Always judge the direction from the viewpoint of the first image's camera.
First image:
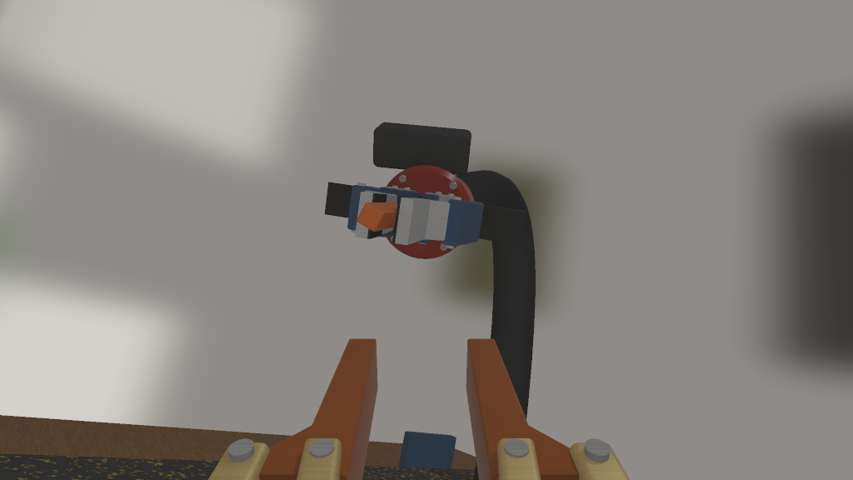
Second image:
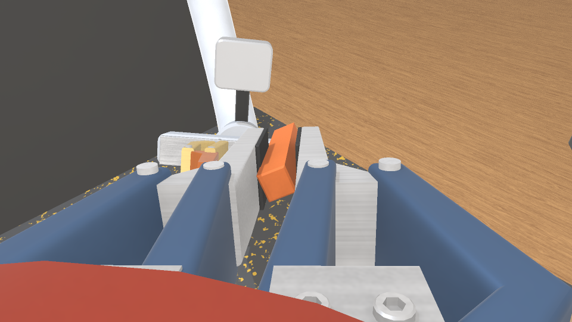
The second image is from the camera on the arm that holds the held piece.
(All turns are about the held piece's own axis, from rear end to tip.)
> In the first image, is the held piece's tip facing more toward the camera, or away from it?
Toward
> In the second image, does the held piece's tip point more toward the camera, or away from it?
Away
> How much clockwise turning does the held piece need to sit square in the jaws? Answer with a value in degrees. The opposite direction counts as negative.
-21
